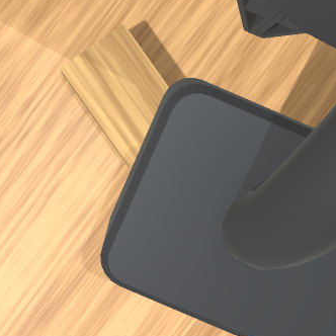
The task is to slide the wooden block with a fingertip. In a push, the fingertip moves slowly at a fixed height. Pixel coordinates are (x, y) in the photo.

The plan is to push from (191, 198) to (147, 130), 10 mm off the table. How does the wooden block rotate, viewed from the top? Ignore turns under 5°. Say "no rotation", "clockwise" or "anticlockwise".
no rotation
